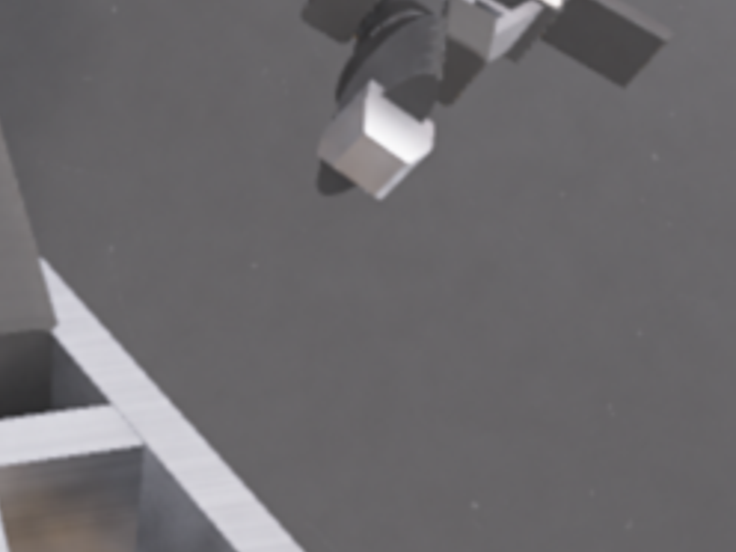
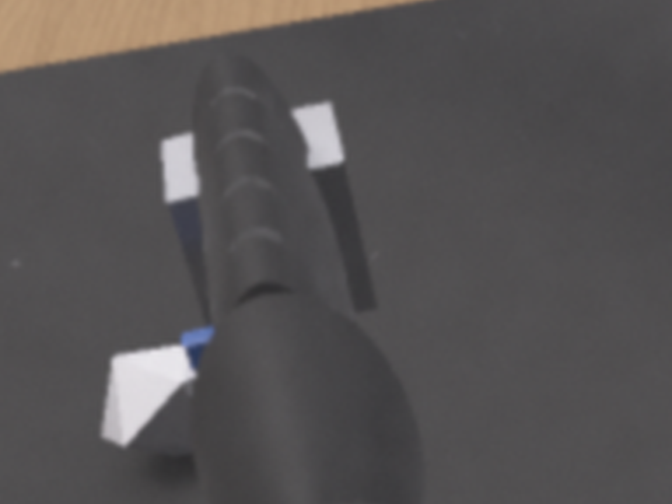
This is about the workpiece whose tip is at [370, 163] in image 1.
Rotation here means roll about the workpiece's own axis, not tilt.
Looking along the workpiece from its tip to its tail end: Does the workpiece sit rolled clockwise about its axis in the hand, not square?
Yes

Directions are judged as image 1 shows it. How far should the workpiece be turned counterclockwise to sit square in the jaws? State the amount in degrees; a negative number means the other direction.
6

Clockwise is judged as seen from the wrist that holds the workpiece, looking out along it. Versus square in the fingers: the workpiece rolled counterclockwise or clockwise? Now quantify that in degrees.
6° counterclockwise

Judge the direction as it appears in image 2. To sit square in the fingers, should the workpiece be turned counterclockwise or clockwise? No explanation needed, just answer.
Clockwise
